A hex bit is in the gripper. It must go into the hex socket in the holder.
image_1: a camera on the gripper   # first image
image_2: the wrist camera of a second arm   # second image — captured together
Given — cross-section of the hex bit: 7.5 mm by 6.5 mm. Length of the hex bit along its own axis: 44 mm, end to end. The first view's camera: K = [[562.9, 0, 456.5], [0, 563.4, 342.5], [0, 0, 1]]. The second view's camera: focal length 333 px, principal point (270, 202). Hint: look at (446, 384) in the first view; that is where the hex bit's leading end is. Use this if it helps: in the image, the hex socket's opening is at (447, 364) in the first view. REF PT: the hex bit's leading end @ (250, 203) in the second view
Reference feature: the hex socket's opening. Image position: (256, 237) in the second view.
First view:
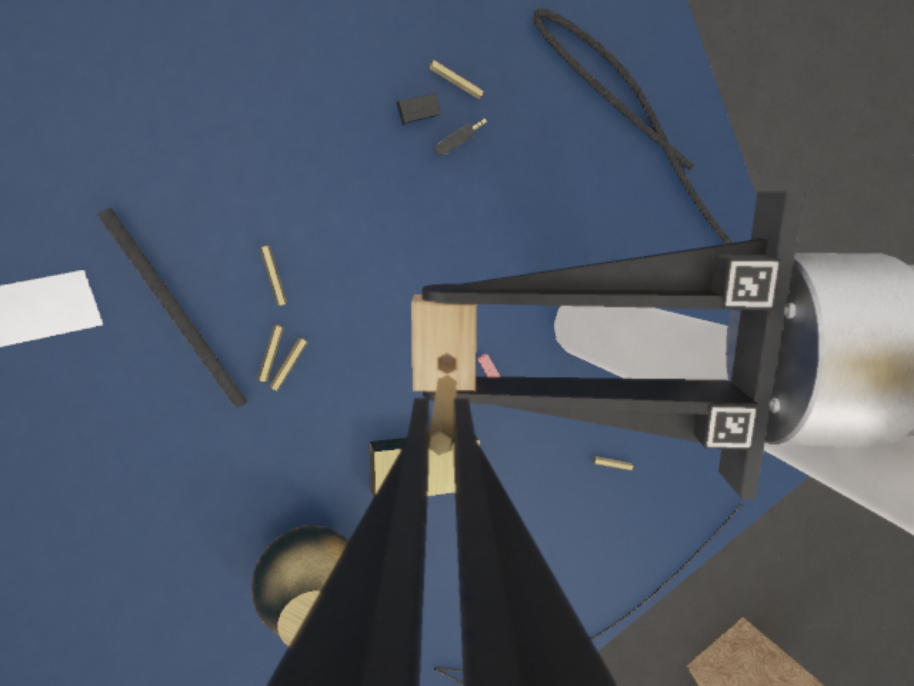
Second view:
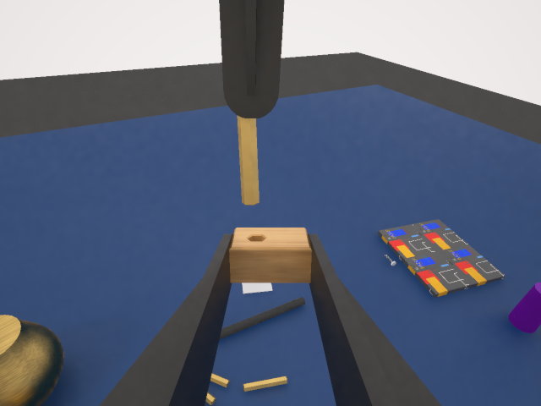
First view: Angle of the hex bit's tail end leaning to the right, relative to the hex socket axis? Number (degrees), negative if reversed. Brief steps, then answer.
Tip at (446, 384)
30 mm back along its center line: (442, 421)
If it were straight, that would be at (445, 418)
The difference has a component of 2.5 px to the left
At about 3.45 px/mm, that's 2.5 / 3.45 = 0.7 mm
Its tail end leans asin(0.7 / 30) = 1° that way, so its tip points to the right
Final answer: -1

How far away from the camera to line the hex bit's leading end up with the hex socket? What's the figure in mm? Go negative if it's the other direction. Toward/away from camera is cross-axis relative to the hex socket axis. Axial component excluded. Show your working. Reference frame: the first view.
The first view: tip at (446, 384), hex socket at (447, 364)
The second view: tip at (250, 203), hex socket at (256, 237)
Let g be the gap along the axis, d the offset away from the first view's camera, and s the offset to the right in the first view
s ≈ 0.1 mm
In the first view it looks 7.0 mm out along the axis: 0.3 g + 0.96 d = 7.0
In the second view it looks 14.5 mm out along the axis: 0.92 g + 0.03 d - 0.39 s = 14.5
Solving: g = 15.7 mm, d = 2.4 mm
Final answer: -2.4

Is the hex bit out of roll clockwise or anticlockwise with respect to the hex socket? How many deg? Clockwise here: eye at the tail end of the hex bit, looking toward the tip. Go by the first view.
clockwise, 7°
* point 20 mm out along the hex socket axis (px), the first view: (446, 382)
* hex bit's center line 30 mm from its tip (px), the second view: (247, 131)
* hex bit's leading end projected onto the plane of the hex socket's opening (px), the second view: (251, 237)
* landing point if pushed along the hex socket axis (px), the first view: (447, 370)

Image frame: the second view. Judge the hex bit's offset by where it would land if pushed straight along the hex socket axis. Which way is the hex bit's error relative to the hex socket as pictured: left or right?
Left
